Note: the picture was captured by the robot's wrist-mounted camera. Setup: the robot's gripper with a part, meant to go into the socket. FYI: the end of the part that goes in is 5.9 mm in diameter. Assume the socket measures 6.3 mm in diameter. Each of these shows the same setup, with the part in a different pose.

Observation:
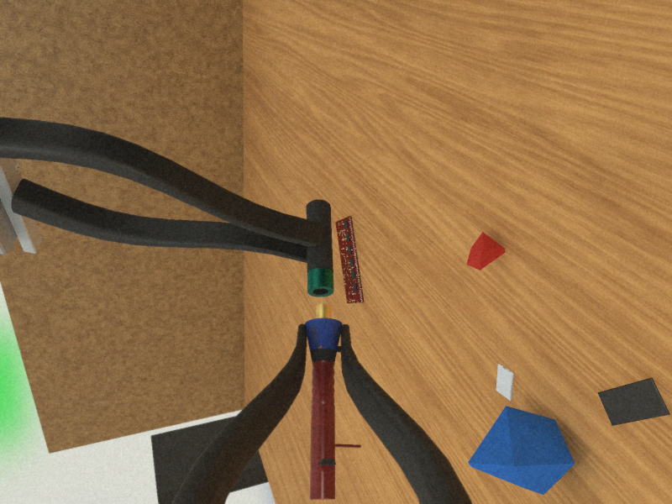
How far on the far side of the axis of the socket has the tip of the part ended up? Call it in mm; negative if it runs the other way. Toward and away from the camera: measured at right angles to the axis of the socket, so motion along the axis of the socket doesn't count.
-12
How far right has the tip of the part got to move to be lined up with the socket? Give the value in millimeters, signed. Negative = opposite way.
-1
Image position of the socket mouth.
[320, 291]
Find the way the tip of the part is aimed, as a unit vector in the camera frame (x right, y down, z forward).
[0.00, -0.88, 0.47]

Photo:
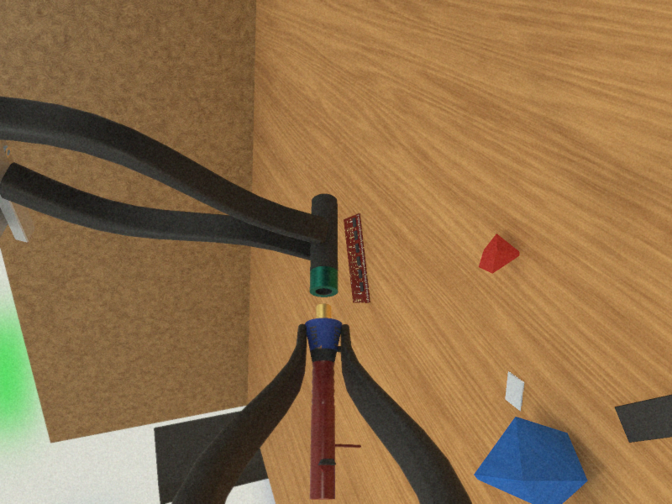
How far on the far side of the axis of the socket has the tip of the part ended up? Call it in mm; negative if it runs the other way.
0
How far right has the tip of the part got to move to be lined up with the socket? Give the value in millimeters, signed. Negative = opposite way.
0
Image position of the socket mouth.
[323, 291]
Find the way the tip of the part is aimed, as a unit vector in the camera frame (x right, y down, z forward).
[0.00, -0.88, 0.47]

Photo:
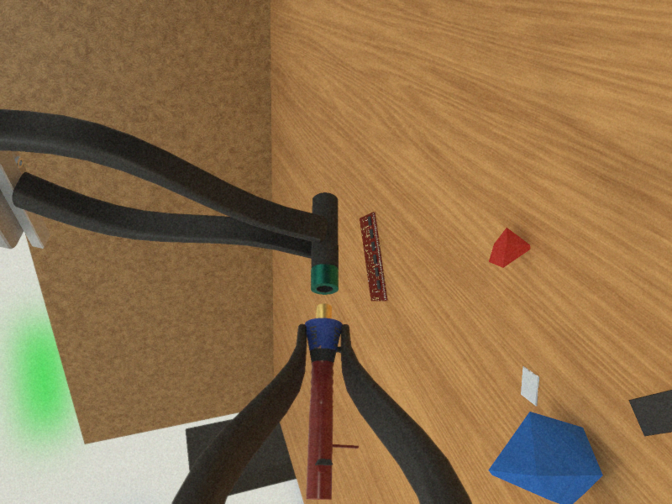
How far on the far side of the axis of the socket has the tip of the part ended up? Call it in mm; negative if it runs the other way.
-2
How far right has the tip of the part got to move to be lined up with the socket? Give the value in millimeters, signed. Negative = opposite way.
0
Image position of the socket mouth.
[324, 289]
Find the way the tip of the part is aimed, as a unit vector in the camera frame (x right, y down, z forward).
[0.02, -0.88, 0.47]

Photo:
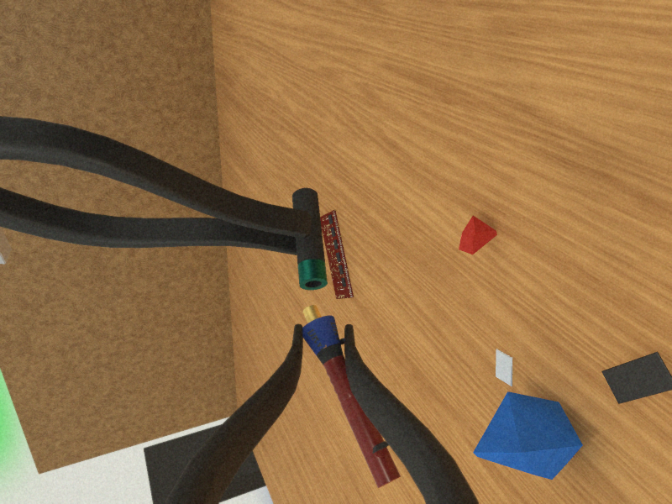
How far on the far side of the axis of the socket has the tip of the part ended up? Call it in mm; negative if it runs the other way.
0
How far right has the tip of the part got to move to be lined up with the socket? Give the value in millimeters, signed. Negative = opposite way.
+2
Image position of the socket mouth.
[313, 284]
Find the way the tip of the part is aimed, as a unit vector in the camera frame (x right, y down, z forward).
[-0.41, -0.80, 0.43]

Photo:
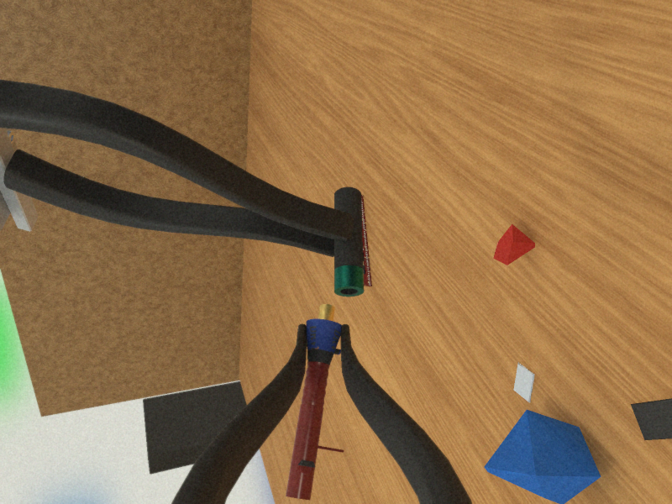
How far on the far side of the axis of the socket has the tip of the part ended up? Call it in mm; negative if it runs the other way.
+7
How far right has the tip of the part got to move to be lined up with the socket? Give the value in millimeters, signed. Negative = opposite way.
+8
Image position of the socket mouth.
[349, 291]
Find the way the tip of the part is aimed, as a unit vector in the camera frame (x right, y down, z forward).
[0.14, -0.90, 0.40]

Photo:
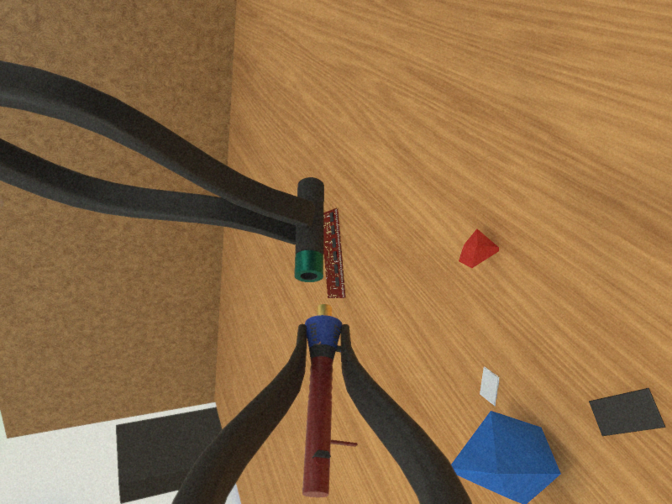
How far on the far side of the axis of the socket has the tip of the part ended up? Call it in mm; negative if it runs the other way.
+8
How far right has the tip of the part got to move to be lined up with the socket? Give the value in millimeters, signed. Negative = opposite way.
-6
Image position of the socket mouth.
[308, 276]
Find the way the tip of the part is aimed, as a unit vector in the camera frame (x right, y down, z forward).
[0.03, -0.80, 0.59]

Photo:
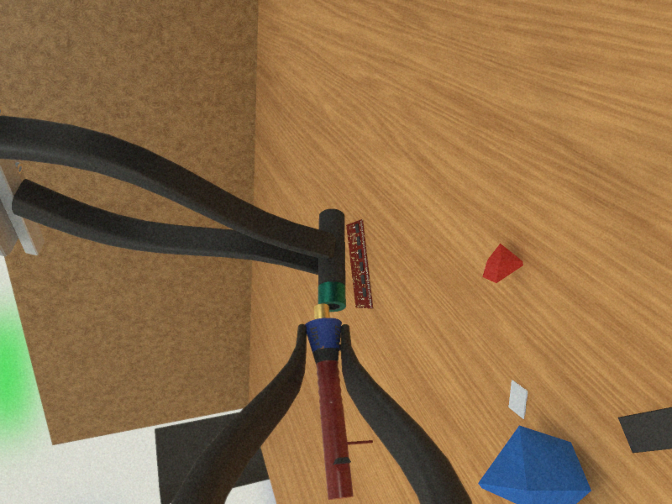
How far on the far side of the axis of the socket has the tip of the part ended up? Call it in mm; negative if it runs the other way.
-5
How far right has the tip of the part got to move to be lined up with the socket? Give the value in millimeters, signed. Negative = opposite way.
+4
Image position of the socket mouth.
[331, 306]
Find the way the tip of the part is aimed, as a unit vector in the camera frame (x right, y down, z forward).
[-0.11, -0.88, 0.46]

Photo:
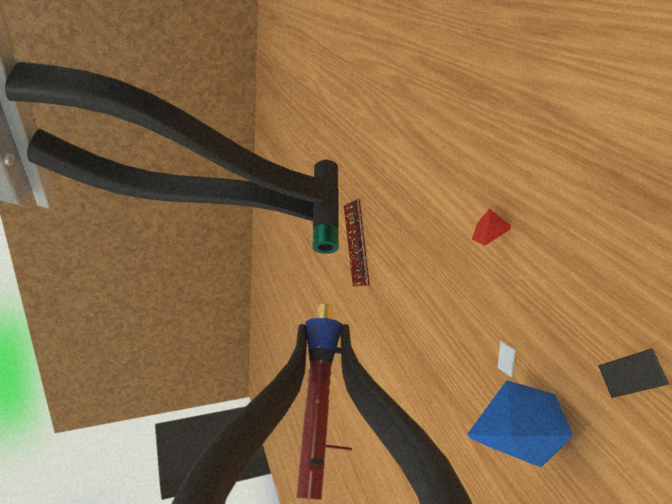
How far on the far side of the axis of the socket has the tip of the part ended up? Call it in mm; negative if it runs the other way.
-7
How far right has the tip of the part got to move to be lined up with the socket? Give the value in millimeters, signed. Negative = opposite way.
0
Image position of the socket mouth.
[325, 247]
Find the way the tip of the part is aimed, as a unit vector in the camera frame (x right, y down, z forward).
[0.07, -0.88, 0.47]
